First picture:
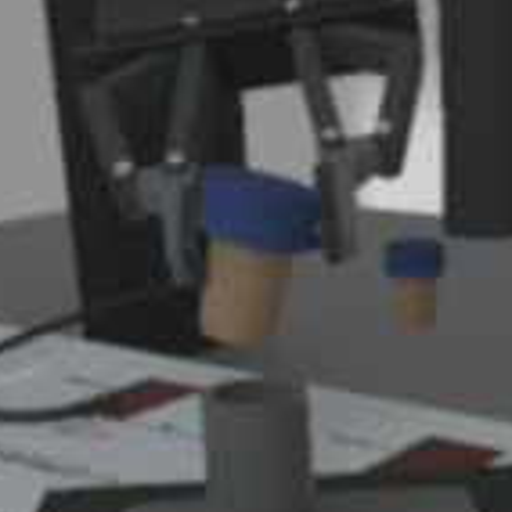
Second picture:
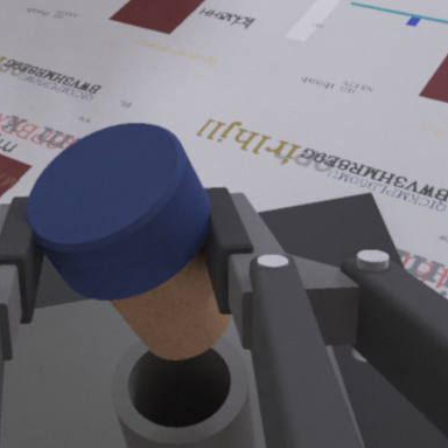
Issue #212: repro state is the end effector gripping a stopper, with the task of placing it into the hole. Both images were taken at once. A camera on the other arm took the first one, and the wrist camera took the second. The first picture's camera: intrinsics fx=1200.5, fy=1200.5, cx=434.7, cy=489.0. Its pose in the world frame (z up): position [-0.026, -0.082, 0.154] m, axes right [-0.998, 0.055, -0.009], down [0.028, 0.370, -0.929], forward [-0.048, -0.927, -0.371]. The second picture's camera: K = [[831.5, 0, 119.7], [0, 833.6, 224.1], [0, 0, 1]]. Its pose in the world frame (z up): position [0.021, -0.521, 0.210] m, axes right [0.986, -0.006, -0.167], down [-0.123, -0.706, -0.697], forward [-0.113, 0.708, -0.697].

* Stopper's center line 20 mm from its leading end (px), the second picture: [149, 260]
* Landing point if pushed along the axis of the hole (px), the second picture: [194, 369]
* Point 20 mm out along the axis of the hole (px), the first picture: [249, 323]
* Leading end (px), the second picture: [185, 319]
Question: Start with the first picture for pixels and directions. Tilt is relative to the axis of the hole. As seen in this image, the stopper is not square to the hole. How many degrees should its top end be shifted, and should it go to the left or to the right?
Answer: 14 degrees, to the left
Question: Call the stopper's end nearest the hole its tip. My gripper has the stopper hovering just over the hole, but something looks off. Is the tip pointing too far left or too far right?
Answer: Too far left.
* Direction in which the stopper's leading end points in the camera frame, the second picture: [0.41, 0.65, 0.64]
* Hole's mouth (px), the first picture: [254, 392]
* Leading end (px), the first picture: [235, 333]
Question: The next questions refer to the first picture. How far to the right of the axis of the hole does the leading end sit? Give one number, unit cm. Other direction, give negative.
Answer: -0.41
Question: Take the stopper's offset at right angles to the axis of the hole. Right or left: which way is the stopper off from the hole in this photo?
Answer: It's off to the left.
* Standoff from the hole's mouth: 1.81 cm
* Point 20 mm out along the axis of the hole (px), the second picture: [167, 327]
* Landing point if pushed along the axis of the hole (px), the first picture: [239, 395]
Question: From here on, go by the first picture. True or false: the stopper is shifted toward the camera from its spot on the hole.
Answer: True
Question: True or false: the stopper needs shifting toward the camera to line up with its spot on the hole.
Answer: False
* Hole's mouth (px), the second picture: [179, 381]
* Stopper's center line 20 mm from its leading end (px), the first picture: [248, 263]
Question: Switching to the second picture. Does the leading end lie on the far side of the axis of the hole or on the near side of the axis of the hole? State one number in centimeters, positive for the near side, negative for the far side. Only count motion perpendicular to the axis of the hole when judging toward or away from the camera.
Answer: -0.26
